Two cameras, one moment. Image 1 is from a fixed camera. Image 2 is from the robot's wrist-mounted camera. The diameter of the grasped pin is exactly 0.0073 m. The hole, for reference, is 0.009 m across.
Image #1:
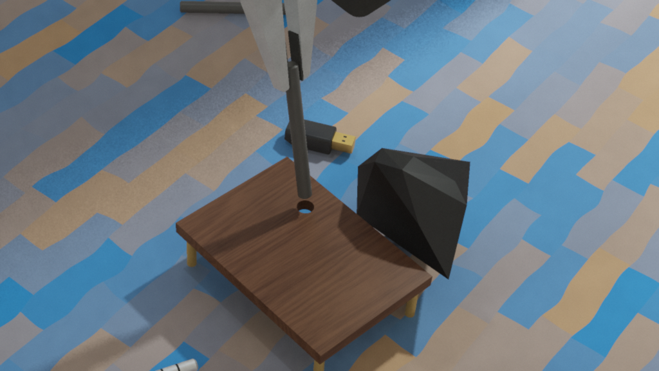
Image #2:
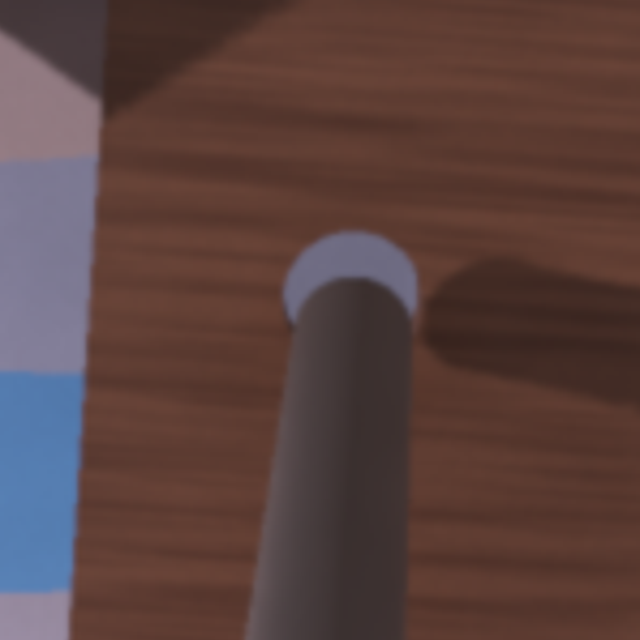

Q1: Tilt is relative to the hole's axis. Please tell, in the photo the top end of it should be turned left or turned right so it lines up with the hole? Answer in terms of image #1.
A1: right
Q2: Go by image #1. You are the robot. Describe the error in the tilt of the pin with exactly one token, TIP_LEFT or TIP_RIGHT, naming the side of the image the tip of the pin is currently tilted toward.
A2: TIP_RIGHT
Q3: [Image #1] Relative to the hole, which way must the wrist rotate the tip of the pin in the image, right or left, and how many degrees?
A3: Left, 9 degrees
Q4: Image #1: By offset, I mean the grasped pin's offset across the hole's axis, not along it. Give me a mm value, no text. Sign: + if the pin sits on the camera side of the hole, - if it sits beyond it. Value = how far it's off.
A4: -0.6
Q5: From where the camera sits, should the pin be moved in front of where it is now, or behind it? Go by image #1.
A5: in front
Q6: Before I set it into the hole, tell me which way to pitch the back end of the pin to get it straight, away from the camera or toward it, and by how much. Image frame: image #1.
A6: Toward the camera by 12°
